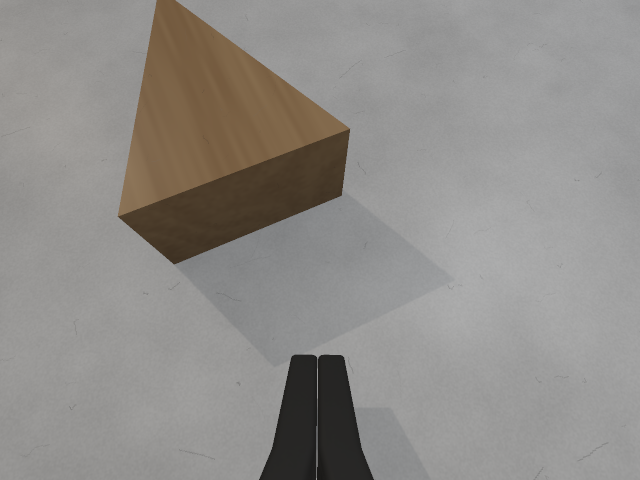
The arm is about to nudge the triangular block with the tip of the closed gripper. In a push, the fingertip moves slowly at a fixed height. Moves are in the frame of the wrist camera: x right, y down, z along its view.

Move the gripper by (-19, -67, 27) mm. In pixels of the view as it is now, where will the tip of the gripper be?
(262, 149)

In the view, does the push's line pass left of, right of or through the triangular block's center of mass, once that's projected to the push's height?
Right of it

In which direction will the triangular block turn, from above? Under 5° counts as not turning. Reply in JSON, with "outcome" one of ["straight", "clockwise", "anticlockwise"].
{"outcome": "anticlockwise"}

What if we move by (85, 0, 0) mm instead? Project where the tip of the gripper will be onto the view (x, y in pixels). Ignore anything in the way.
(638, 378)
